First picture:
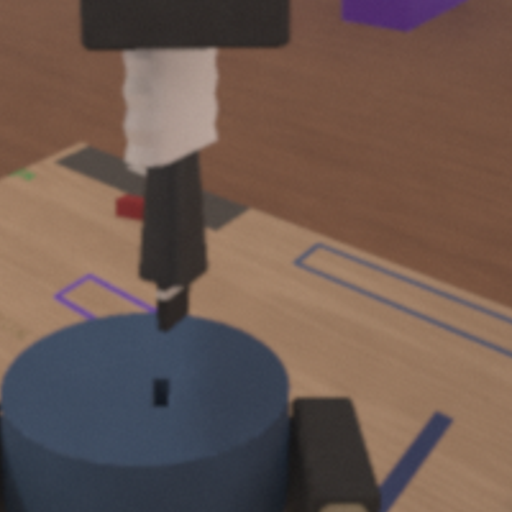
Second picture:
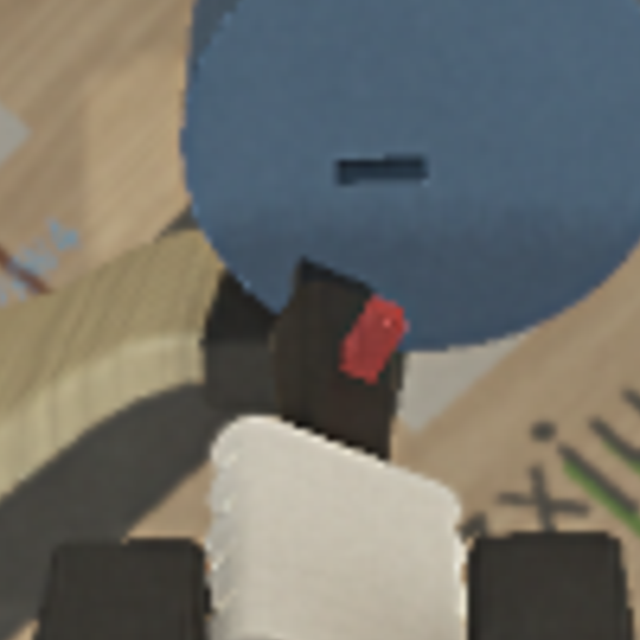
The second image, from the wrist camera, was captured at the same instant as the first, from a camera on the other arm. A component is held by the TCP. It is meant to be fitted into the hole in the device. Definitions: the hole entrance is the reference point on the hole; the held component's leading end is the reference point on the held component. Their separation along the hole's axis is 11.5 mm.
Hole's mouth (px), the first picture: [161, 390]
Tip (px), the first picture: [173, 322]
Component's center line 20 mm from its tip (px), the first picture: [173, 164]
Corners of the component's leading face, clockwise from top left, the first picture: [156, 331], [180, 311], [190, 313], [166, 333]
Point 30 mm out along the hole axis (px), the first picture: [160, 167]
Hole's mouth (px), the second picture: [380, 172]
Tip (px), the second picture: [333, 278]
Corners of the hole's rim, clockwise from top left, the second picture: [335, 162], [424, 158], [424, 182], [336, 186]
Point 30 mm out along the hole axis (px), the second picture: [404, 422]
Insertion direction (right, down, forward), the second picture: [-0.08, -0.38, 0.92]
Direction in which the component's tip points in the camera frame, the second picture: [-0.07, -0.38, 0.92]
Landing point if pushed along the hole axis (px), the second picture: [329, 193]
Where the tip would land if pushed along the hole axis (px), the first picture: [173, 407]
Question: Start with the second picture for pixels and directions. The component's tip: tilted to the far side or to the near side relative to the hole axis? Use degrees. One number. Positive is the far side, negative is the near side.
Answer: 0
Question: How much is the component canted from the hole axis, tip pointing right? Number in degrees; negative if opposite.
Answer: 1
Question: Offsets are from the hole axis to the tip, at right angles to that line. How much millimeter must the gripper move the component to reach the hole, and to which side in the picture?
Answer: 4.0 mm to the right
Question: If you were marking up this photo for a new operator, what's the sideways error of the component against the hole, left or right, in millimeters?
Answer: Left, 4.0 mm
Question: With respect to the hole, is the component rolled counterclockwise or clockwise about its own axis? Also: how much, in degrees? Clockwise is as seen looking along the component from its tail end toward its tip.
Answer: Clockwise, 28°
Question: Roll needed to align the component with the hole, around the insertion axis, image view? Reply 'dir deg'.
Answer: ccw 28
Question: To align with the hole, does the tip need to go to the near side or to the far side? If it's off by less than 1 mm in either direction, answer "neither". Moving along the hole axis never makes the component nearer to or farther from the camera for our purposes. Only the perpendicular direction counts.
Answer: Near side
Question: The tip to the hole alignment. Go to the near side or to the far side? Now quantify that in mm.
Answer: Near side, 1.5 mm
